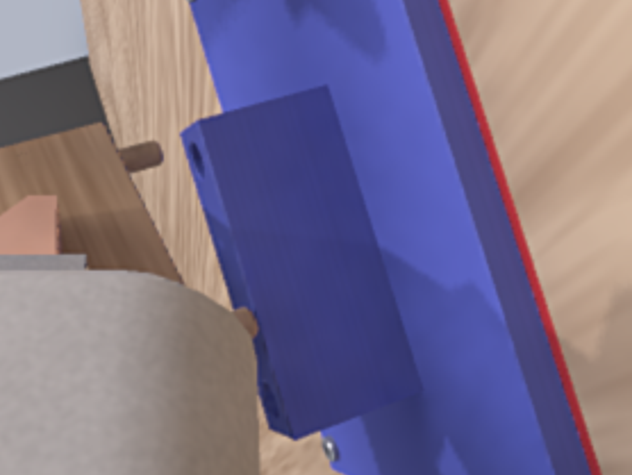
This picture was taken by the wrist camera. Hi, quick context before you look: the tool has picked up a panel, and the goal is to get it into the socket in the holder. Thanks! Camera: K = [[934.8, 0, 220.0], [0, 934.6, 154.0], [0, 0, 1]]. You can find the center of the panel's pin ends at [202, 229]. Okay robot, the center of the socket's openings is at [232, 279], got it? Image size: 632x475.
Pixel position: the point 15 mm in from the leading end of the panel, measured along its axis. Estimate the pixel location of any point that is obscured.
[110, 257]
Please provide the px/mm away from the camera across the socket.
1.9
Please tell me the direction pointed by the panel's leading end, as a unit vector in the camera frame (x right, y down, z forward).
[0.92, -0.25, 0.31]
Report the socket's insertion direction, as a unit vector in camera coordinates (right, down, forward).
[0.92, -0.26, 0.30]
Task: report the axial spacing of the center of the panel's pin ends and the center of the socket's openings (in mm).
0.5 mm
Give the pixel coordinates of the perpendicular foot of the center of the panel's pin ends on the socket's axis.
[229, 281]
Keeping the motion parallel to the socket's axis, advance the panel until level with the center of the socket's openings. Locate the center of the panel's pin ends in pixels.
[205, 228]
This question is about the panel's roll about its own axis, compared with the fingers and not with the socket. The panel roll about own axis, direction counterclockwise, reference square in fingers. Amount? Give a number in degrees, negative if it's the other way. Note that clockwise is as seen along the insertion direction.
-4
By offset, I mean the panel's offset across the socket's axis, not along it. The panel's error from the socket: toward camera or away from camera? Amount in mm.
Away from camera, 6.0 mm.
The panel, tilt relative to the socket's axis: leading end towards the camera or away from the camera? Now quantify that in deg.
Away, 1 degree
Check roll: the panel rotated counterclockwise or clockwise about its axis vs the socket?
Counterclockwise
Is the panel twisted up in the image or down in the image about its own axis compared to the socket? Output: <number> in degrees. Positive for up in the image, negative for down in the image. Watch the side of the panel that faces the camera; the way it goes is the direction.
38
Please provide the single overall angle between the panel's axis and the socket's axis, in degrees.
1 degree
